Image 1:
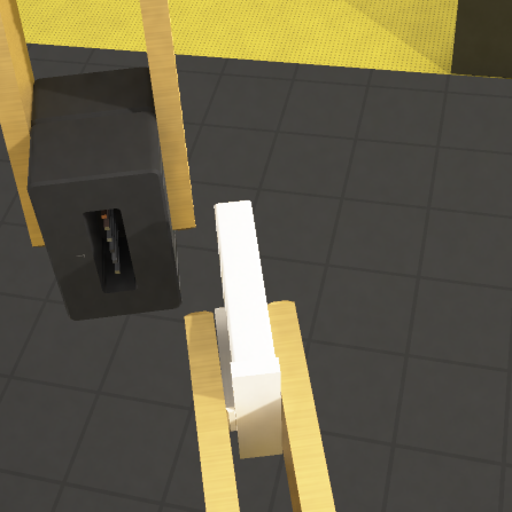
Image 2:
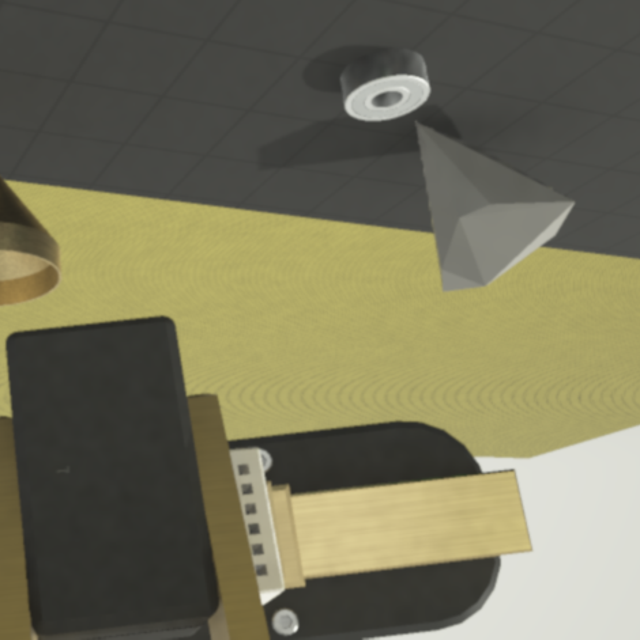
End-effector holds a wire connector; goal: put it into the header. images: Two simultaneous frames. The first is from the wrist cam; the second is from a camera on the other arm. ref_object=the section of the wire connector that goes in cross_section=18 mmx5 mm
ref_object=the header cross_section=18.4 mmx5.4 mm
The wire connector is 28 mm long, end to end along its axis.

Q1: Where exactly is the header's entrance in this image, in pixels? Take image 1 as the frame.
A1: (111, 253)
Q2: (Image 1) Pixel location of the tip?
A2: (235, 244)
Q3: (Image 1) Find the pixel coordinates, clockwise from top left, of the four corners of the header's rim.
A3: (81, 212), (120, 207), (137, 289), (103, 293)
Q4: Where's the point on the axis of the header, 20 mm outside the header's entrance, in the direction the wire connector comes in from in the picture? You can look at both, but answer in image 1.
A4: (114, 367)
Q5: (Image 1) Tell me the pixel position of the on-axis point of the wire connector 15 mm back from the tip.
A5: (246, 329)
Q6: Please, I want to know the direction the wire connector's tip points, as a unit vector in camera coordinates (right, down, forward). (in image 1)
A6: [-0.10, -0.74, 0.66]
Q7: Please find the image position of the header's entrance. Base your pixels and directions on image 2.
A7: (104, 511)
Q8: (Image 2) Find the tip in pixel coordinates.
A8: (252, 518)
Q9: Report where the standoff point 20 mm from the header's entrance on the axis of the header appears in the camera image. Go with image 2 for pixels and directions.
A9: (103, 539)
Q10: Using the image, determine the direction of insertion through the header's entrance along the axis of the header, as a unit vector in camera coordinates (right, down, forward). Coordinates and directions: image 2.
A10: [-0.01, -0.37, -0.93]
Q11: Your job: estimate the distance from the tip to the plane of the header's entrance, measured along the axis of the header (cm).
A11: 0.33
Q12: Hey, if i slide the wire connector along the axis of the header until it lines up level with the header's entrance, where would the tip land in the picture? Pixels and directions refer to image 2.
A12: (256, 513)
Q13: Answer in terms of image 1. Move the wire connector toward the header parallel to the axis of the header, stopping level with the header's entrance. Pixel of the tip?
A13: (232, 227)
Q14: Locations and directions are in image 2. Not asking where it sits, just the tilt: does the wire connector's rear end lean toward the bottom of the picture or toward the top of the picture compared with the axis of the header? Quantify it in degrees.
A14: 0.1° down
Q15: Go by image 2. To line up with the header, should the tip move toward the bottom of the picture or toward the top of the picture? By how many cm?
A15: 0.04 cm up
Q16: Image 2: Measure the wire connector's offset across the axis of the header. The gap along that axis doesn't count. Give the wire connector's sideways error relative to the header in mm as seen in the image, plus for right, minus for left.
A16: +18.3 mm
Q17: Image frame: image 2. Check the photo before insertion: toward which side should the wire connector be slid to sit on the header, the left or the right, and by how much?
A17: The left, 18.3 mm
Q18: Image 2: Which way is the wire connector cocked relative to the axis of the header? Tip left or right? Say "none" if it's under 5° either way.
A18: none
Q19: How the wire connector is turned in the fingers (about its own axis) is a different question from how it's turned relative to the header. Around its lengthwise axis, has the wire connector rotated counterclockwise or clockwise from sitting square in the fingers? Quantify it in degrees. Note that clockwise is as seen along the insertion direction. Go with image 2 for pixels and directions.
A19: 0.0°
